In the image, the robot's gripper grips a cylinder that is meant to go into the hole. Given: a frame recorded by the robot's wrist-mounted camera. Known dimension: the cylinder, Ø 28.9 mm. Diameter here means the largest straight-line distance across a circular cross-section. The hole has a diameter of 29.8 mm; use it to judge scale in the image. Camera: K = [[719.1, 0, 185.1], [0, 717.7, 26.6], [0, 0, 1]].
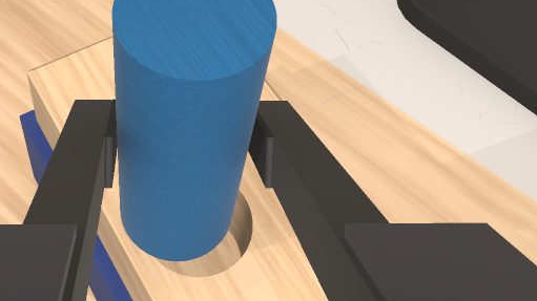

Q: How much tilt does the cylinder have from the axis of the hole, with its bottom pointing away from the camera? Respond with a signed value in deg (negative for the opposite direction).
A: -1

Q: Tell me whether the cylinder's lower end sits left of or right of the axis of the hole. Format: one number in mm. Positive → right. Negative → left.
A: -6

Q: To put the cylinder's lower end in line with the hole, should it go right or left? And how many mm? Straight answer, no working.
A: right, 6 mm
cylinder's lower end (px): x=176, y=206
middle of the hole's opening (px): x=196, y=221
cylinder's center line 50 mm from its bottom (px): x=186, y=96
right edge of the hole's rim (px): x=252, y=228
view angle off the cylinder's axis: 26°
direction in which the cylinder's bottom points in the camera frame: [-0.05, 0.64, 0.77]
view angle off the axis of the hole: 24°

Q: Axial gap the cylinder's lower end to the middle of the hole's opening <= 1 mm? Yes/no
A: no
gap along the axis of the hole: 8 mm
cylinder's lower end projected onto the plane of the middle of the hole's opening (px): x=175, y=219
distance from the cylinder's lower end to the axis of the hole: 6 mm
